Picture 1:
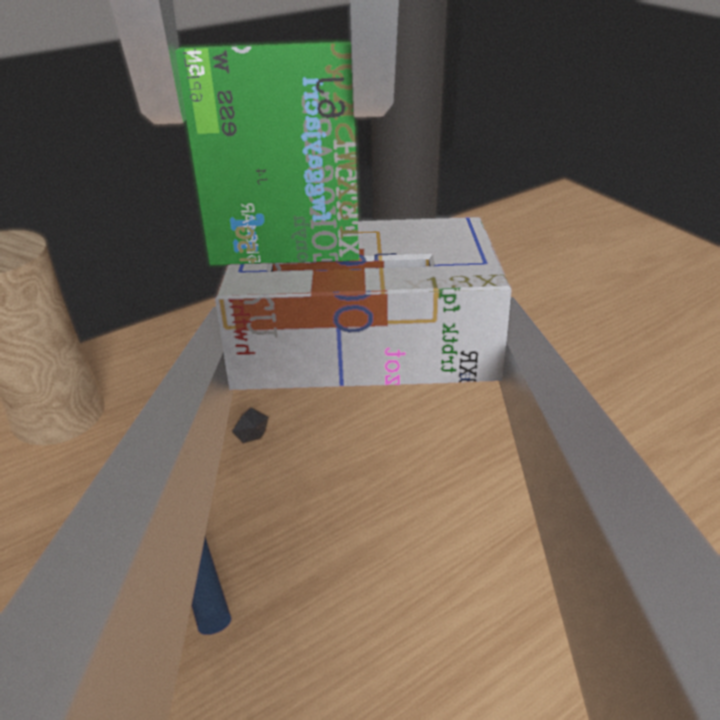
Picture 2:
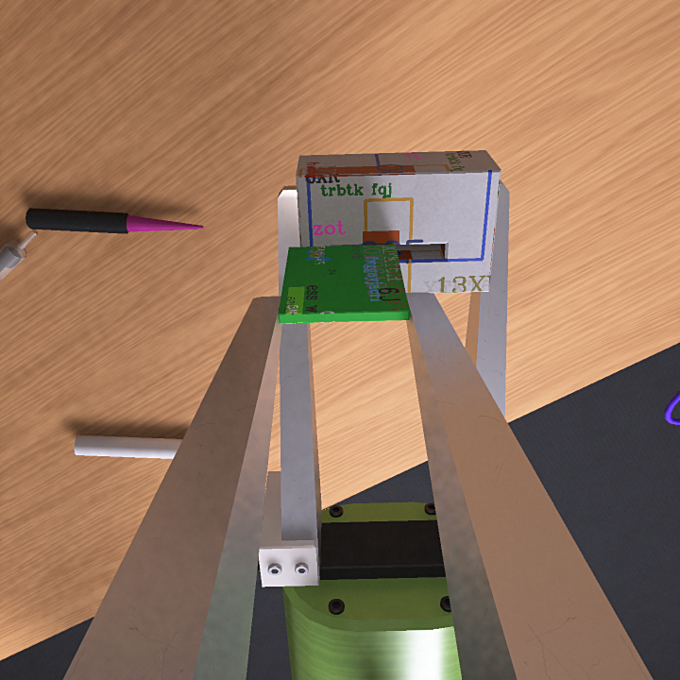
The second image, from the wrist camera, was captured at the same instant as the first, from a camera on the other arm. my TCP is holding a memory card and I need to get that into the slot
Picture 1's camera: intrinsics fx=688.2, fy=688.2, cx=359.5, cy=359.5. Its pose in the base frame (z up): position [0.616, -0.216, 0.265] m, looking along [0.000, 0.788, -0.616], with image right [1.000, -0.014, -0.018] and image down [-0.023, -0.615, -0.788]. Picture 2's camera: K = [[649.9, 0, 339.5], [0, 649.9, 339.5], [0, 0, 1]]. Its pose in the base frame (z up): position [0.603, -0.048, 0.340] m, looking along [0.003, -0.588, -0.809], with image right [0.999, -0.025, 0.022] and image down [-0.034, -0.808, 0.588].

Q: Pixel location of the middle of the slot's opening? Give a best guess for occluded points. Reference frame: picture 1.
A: (350, 262)
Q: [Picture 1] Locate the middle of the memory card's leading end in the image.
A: (285, 260)
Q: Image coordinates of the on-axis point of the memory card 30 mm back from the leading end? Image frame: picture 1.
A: (265, 61)
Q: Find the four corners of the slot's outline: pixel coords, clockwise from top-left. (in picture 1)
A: (272, 260), (429, 255), (431, 264), (269, 270)
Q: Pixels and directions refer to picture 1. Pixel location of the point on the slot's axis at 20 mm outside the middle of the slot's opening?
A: (345, 135)
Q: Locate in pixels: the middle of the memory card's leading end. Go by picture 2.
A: (342, 249)
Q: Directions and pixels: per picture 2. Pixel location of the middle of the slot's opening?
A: (389, 253)
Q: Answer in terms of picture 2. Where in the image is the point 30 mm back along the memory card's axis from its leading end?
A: (343, 312)
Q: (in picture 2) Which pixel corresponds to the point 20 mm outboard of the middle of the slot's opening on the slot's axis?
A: (396, 292)
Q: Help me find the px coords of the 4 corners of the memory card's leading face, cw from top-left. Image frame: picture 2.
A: (288, 246), (395, 243), (395, 252), (289, 255)
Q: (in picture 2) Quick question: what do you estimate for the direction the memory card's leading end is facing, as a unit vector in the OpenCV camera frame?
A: [-0.01, -0.51, 0.86]
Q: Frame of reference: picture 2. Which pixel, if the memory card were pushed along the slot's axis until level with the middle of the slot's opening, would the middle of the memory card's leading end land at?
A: (342, 249)
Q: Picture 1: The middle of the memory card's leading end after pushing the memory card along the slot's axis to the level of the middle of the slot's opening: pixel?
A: (285, 261)
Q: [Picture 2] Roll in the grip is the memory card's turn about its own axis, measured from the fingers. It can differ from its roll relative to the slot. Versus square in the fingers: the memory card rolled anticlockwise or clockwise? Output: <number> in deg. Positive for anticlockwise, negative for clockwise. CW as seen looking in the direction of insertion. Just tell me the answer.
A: 0
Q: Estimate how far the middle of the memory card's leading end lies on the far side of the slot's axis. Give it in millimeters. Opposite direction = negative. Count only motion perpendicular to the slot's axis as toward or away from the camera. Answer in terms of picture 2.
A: -2
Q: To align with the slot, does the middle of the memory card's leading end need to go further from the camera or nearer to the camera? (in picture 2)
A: Further
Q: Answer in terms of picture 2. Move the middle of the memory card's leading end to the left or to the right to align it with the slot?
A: Right
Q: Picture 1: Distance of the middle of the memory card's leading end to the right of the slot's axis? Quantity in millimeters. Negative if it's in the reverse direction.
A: -10
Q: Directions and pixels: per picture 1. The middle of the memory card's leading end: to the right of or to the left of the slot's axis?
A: Left
